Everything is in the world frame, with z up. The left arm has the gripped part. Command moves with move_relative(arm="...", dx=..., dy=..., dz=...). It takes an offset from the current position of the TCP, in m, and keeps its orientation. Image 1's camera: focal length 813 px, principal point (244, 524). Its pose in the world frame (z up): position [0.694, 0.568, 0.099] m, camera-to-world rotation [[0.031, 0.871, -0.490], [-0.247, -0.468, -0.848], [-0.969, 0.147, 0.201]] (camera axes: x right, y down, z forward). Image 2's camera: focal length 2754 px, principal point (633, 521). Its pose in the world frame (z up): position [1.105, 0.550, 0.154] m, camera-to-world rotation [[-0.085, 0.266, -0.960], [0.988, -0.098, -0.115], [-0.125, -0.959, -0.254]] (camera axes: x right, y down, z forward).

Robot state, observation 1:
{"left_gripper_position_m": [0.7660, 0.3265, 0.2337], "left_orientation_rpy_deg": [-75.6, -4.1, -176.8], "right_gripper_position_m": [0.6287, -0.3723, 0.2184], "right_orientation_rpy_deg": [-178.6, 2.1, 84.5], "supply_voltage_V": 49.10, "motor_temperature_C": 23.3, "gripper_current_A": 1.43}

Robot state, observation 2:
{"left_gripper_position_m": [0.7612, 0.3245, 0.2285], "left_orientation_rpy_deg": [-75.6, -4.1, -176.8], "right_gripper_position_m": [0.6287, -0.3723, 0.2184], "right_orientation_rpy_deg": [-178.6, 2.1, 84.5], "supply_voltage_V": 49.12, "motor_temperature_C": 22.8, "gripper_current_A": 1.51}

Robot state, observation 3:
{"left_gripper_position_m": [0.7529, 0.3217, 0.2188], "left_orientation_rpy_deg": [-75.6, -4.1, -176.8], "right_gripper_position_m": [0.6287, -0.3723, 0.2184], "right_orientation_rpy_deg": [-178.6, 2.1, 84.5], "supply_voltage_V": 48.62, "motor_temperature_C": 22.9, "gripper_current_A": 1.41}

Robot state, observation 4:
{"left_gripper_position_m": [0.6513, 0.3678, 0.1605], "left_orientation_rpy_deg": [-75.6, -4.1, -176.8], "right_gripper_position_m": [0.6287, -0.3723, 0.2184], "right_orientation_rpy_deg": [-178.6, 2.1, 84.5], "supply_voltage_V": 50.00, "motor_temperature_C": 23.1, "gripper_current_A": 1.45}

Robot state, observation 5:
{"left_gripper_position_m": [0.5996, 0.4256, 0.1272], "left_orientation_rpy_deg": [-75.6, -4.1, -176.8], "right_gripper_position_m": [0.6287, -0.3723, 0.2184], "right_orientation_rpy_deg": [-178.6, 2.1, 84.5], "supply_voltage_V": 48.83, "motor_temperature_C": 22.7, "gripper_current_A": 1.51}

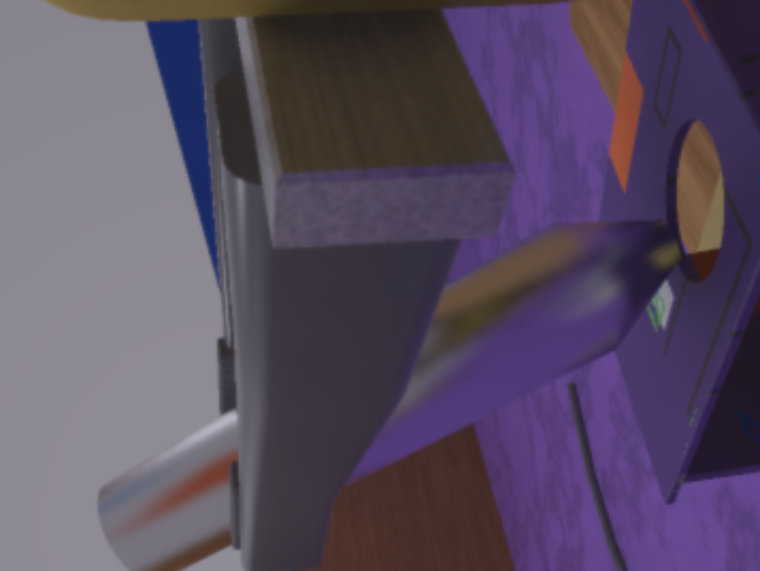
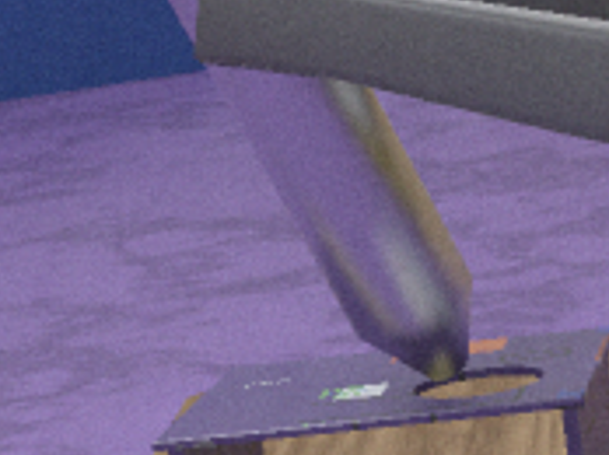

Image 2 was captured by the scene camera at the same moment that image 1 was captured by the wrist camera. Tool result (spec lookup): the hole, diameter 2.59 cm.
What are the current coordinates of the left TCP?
[0.5996, 0.4256, 0.1272]

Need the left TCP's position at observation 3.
[0.7529, 0.3217, 0.2188]

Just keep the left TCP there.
move_relative(arm="left", dx=0.0000, dy=0.0000, dz=0.0000)
